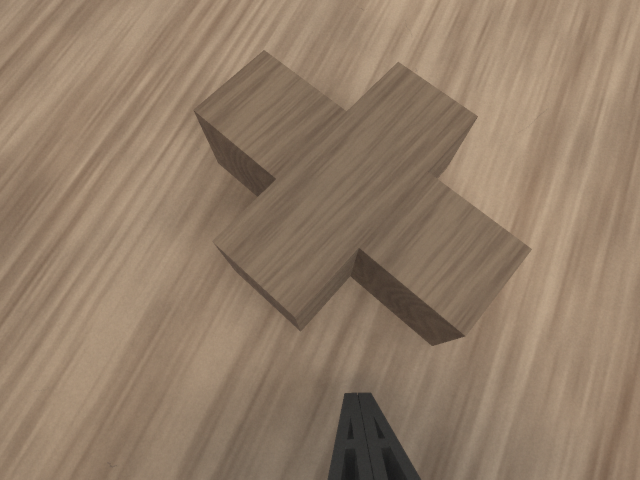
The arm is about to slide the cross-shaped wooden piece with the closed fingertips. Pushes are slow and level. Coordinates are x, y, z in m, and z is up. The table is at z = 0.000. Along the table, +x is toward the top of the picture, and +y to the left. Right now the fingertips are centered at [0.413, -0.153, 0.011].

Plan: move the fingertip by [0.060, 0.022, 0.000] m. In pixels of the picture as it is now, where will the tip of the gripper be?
[283, 202]

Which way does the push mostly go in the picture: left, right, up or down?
up

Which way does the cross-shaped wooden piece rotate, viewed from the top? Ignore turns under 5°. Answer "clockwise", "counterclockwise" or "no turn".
clockwise
